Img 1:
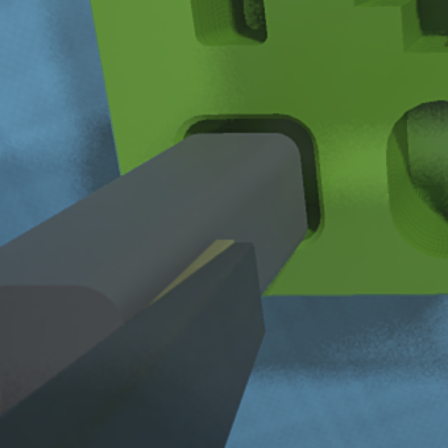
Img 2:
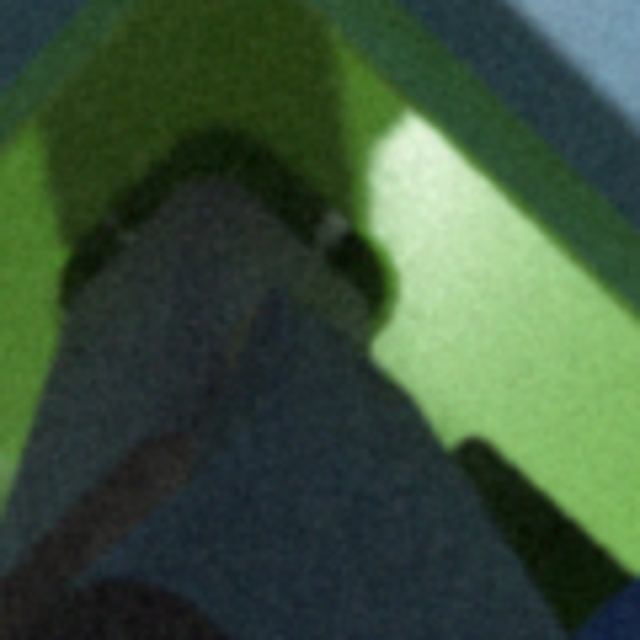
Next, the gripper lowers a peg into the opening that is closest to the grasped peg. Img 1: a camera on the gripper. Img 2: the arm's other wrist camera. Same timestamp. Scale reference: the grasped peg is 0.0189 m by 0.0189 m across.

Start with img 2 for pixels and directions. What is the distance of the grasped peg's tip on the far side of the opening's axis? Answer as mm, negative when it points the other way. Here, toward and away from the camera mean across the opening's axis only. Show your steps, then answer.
Img 2: tip at (216, 325), opening at (222, 291)
Img 1: tip at (243, 191), opening at (250, 184)
Let g be the gap along the axis, d the offset away from img 2's camera, and s the offset to the right in img 2
s ≈ -0.2 mm
In img 2 it looks 2.7 mm out along the axis: 0.3 g + 0.95 d = 2.7
In img 1 it looks 1.5 mm out along the axis: 0.45 g - 0.89 d - 0.03 s = 1.5
Solving: g = 5.5 mm, d = 1.1 mm
Answer: 1.1
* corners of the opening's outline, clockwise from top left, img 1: (175, 120), (309, 119), (321, 244), (194, 245)
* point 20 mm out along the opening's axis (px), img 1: (200, 228)
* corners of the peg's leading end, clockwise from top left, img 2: (210, 157), (389, 320), (222, 485), (43, 329)
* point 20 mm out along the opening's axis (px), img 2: (213, 374)
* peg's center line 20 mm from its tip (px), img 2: (206, 415)
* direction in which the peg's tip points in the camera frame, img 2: [-0.04, -0.27, 0.96]
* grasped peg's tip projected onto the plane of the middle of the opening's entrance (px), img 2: (219, 303)
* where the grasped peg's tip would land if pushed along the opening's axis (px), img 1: (255, 181)
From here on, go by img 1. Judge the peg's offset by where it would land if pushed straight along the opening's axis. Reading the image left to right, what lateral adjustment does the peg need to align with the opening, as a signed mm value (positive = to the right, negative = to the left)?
-1.0 mm
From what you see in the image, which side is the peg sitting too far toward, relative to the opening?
The right
